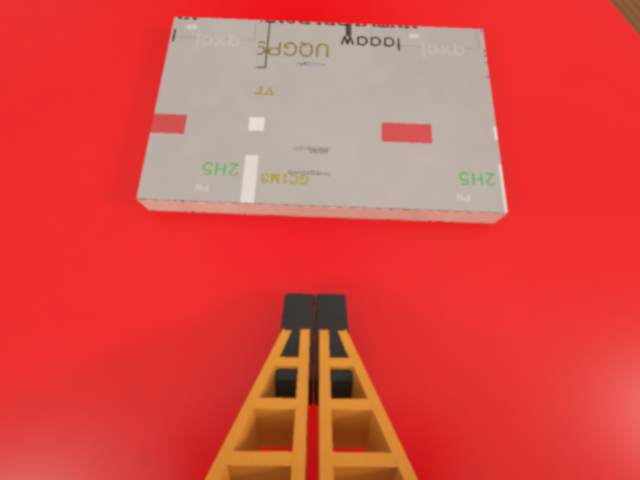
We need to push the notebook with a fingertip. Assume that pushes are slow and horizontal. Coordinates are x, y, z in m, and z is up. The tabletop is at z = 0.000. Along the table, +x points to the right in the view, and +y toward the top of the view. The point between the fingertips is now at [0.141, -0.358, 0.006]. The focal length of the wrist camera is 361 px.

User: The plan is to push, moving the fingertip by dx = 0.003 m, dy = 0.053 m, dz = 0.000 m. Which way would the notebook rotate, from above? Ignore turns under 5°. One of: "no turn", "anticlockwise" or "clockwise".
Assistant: no turn

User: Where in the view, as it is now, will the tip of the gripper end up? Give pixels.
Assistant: [324, 164]

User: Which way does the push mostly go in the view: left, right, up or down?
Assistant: up

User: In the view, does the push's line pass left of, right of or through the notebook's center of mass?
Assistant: Through it

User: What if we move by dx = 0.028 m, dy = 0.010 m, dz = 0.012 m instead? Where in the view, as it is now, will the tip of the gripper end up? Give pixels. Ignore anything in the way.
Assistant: [405, 269]
